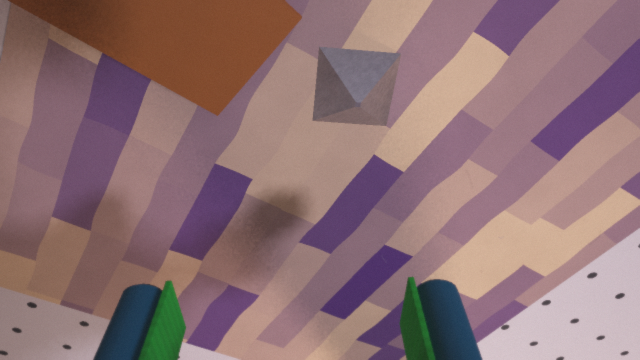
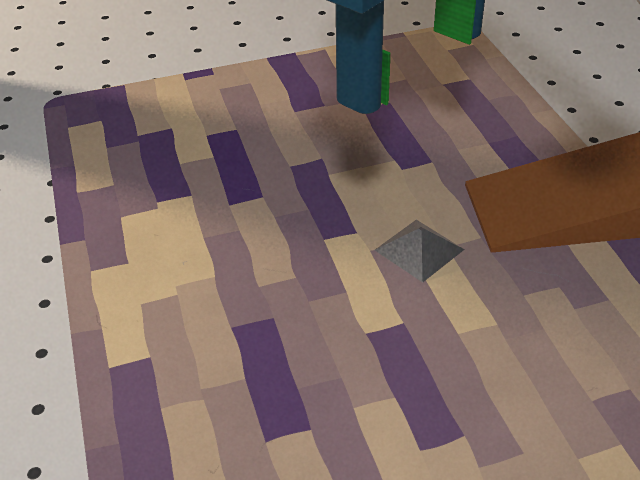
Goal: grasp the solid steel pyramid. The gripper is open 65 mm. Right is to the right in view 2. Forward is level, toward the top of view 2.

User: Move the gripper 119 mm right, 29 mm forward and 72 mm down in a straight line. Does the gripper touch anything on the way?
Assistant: Yes.
